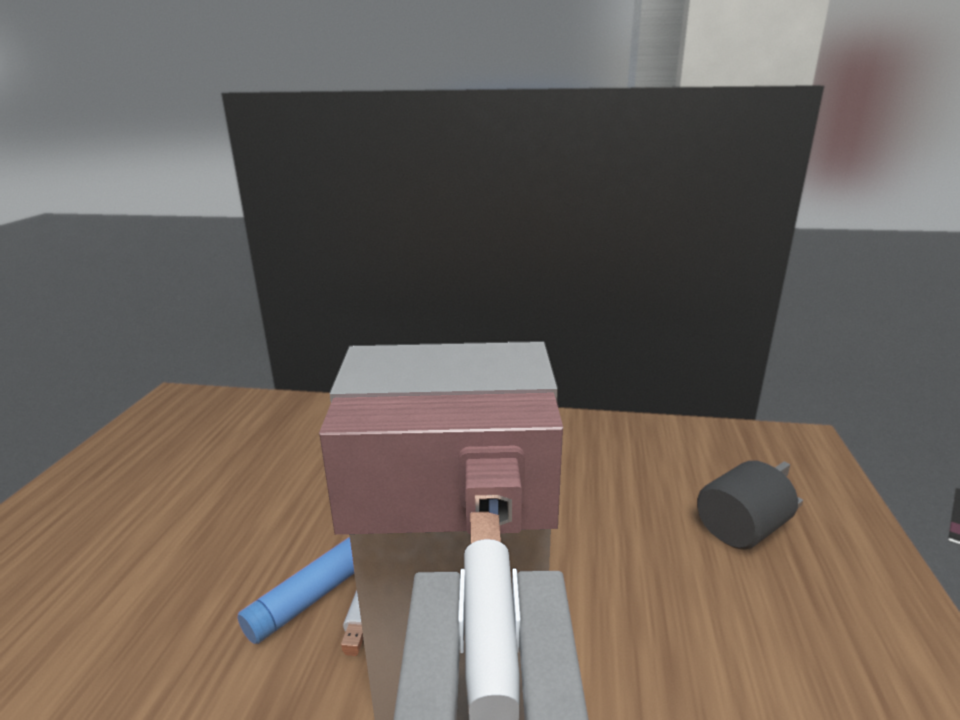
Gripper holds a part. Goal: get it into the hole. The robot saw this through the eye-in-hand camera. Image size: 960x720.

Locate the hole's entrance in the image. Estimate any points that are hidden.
(493, 510)
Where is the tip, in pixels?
(484, 522)
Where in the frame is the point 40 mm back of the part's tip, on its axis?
(491, 666)
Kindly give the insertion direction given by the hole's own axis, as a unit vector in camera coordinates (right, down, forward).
[-0.02, -0.43, 0.90]
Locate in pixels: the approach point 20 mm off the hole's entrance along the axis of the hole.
(497, 566)
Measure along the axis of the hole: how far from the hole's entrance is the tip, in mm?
2 mm
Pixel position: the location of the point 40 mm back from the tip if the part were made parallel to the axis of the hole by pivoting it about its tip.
(490, 653)
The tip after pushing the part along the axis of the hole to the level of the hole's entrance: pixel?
(484, 518)
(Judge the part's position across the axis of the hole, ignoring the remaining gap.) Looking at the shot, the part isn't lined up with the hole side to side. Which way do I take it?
Right
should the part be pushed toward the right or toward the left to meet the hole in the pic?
toward the right
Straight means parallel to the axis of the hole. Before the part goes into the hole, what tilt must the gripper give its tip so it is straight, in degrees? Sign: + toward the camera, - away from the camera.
-6°
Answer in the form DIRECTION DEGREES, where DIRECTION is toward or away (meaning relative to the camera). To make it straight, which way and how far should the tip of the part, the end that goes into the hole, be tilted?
away 6
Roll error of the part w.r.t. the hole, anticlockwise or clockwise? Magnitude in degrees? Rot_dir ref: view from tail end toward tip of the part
0 degrees
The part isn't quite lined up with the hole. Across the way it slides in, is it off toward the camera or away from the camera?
away
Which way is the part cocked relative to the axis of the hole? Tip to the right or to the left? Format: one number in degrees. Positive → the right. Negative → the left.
0
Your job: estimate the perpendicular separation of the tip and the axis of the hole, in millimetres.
4 mm
